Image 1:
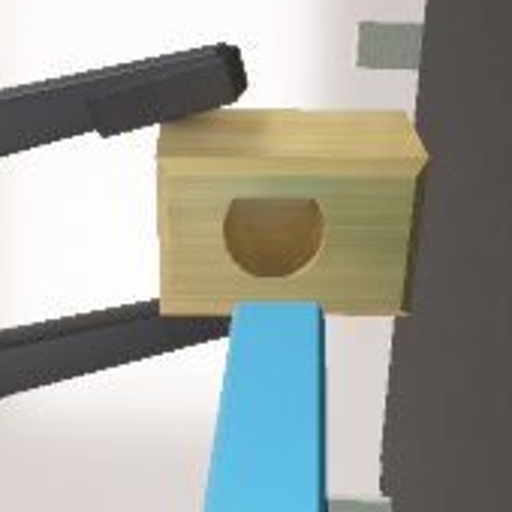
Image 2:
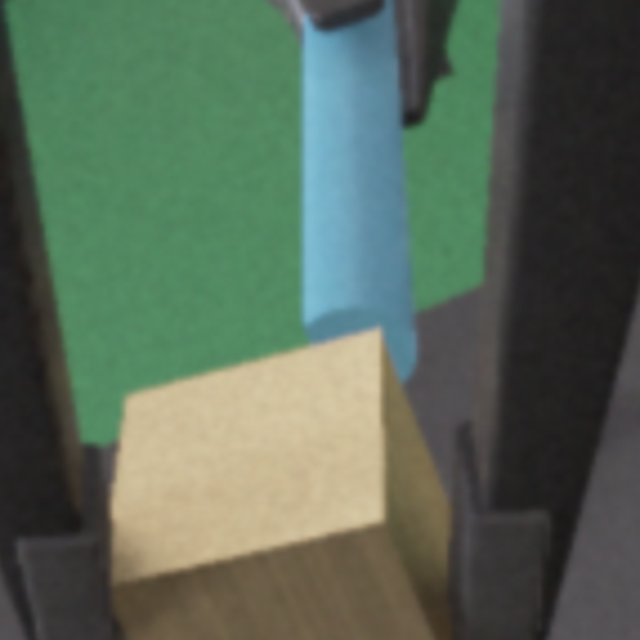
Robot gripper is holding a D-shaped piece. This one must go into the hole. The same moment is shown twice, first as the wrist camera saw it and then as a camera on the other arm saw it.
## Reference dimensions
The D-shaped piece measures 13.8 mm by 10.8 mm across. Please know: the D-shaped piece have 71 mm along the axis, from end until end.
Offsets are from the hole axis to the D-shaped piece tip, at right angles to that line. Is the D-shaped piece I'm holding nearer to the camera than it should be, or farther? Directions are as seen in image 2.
It's nearer than it should be.
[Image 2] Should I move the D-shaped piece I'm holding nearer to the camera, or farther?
I should move it farther.
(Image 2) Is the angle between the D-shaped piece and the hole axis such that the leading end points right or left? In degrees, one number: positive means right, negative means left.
1.1
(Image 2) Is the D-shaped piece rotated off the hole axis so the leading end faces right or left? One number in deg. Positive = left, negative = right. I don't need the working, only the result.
-1.1
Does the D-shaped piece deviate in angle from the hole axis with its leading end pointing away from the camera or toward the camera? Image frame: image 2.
away
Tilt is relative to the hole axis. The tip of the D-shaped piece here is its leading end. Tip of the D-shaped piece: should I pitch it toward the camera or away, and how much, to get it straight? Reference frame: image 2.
Toward, 3.9°
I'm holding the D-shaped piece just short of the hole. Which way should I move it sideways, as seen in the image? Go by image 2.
Left.
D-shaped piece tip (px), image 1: (278, 327)
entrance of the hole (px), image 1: (274, 230)
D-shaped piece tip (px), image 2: (353, 355)
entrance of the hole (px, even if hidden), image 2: (293, 494)
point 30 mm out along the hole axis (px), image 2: (299, 322)
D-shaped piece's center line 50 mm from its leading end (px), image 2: (345, 101)
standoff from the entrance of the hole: 21 mm
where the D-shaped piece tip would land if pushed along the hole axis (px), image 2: (353, 479)
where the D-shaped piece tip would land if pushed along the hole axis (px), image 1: (272, 270)
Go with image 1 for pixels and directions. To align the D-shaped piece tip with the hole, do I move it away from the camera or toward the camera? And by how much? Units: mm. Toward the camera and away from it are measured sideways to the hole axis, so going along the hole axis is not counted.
toward, 6 mm
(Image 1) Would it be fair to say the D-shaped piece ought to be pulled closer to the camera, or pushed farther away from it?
pulled
